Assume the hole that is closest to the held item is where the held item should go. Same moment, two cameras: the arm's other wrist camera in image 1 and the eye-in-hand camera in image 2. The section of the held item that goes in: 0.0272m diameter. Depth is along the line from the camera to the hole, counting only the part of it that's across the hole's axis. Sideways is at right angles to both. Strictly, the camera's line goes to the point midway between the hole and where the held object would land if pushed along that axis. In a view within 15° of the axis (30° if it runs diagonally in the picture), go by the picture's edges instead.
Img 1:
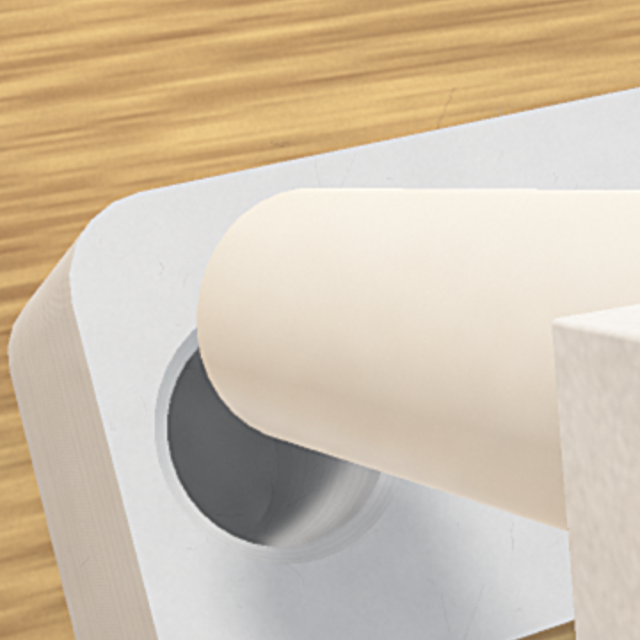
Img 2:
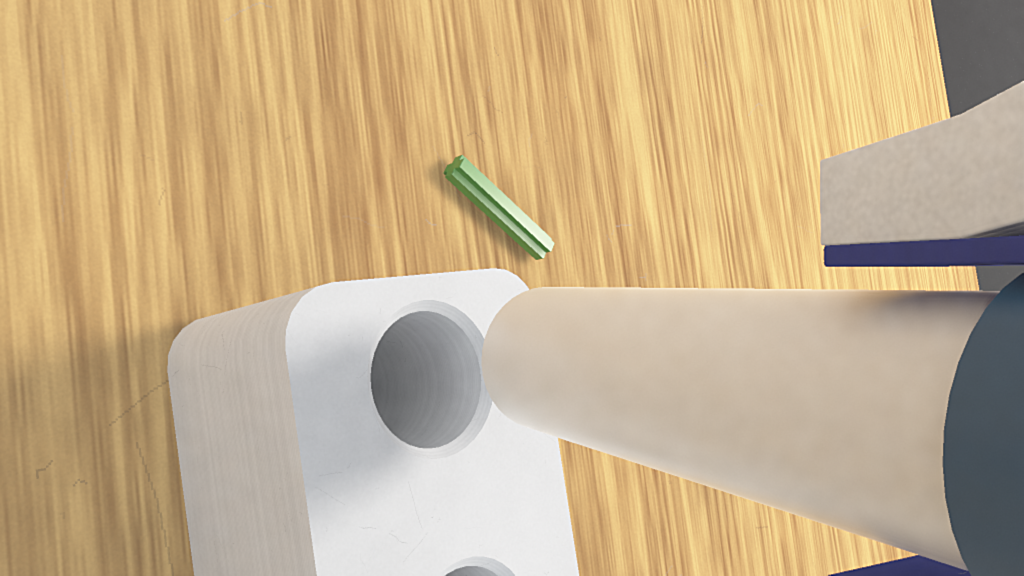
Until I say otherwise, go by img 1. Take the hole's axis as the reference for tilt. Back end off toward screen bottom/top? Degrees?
Toward screen bottom, 17°
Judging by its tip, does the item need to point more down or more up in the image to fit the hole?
down
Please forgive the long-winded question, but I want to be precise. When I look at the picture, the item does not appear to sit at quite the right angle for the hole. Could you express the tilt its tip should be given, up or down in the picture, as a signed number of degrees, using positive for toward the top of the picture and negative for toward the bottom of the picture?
-17°
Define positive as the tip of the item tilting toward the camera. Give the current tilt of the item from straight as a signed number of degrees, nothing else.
4
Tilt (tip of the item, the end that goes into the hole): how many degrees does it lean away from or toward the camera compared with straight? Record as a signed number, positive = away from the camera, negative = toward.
-4°
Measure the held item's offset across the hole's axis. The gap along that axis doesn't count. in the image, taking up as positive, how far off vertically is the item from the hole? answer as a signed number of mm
+10.5 mm
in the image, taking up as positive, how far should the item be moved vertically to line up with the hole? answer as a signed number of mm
-10.5 mm
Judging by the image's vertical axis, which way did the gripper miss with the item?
Up
